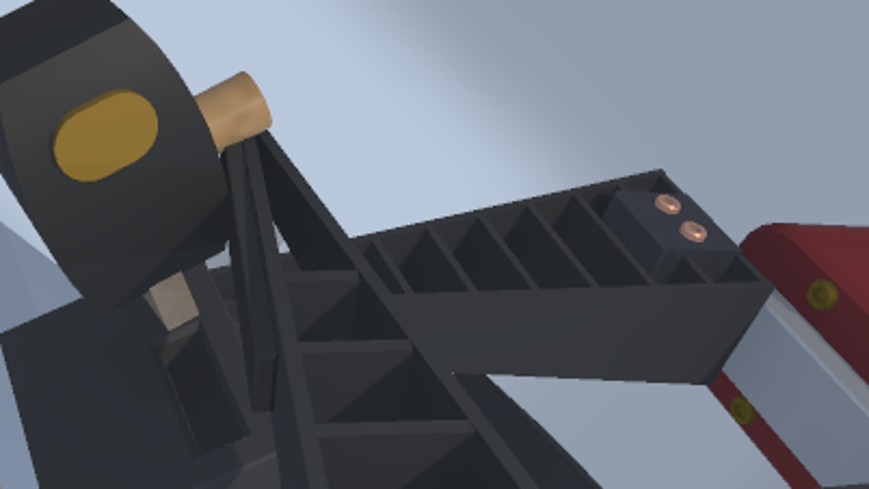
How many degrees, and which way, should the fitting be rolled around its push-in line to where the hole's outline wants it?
8.3° clockwise.

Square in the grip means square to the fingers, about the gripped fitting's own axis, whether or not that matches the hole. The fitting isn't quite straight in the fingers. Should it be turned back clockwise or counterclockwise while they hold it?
It should be turned back clockwise, 18.7 degrees.

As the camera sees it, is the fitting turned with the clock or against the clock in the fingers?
against

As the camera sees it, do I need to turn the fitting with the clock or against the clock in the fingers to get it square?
with

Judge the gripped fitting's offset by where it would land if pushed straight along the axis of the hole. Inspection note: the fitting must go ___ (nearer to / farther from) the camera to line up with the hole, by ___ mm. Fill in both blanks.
Nearer to, 9.8 mm

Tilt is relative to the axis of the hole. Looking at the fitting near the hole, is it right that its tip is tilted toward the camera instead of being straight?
Yes

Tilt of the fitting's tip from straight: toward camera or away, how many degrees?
Toward, 9.7°

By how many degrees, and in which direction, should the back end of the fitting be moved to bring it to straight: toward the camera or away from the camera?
9.7°, toward the camera
